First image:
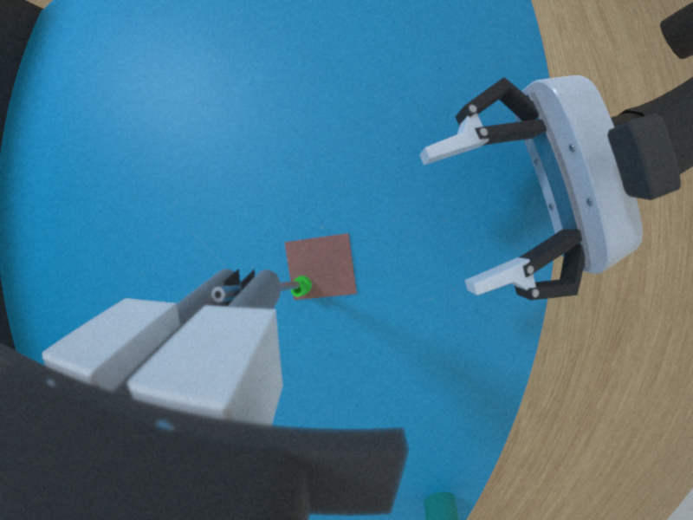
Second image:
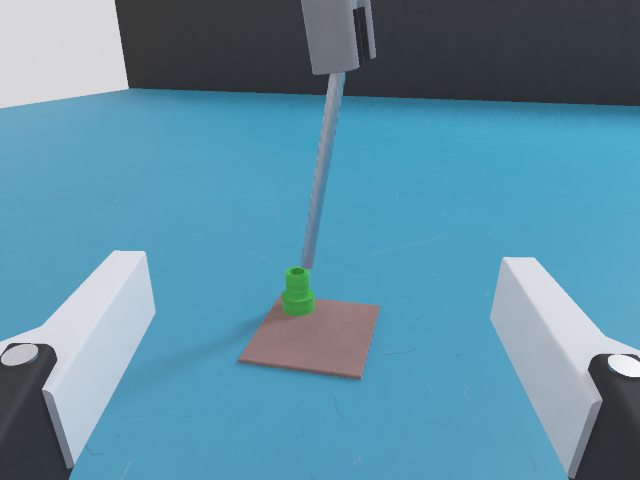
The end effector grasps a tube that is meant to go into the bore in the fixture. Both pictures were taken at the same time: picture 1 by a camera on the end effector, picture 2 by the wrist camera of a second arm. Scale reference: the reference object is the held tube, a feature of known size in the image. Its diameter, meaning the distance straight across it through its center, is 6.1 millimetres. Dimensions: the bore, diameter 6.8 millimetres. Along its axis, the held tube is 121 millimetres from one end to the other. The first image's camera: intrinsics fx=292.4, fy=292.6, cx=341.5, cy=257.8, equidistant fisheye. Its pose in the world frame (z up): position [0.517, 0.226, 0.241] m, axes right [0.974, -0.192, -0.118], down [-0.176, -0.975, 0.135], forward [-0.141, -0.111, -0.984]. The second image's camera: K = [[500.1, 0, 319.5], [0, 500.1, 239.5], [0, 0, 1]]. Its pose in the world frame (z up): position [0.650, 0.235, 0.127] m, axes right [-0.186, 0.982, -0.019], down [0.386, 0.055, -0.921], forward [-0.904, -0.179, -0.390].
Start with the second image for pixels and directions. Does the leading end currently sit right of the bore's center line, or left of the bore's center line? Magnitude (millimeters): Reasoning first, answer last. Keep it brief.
Leading end at (306, 265), bore at (297, 271)
Gap along the axis ≈ 3.8 mm
Pushed straight in, it lands at (306, 273)
Its miss has a component of 9.6 px right
Scale that way ≈ 2.14 px/mm
Offset = 9.6 / 2.14 = 4.5 mm
So: right, 4.5 mm

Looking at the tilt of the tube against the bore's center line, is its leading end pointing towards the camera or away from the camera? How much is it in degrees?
away, 6 degrees

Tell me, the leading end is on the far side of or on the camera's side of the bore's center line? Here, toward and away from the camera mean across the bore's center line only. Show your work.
The second image: leading end at (306, 265), bore at (297, 271)
The first image: leading end at (295, 284), bore at (297, 289)
Let g be the gap along the axis, d the offset away from the second image's camera, and s the offset to the right in the second image
s ≈ 4.5 mm
In the second image it looks 2.4 mm out along the axis: 0.9 g + 0.44 d = 2.4
In the first image it looks -2.0 mm out along the axis: 0.36 g + 0.89 d - 0.28 s = -2.0
Solving: g = 3.8 mm, d = -2.4 mm
So: camera's side

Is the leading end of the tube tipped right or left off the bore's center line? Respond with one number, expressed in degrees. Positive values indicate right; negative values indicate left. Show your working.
Leading end at (306, 265)
50 mm back along its center line: (323, 163)
If it were straight, that would be at (303, 159)
The difference has a component of 19.7 px right
At about 2.38 px/mm, that's 19.7 / 2.38 = 8.3 mm
Its tail end leans asin(8.3 / 50) = 10° that way, so its leading end points left
So: -10
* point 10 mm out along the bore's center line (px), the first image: (293, 293)
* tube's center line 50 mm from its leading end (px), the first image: (275, 287)
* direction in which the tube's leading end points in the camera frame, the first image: [0.10, 0.06, 0.99]
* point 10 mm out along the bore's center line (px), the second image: (296, 251)
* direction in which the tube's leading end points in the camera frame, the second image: [-0.15, 0.87, 0.46]
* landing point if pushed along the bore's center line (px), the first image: (297, 283)
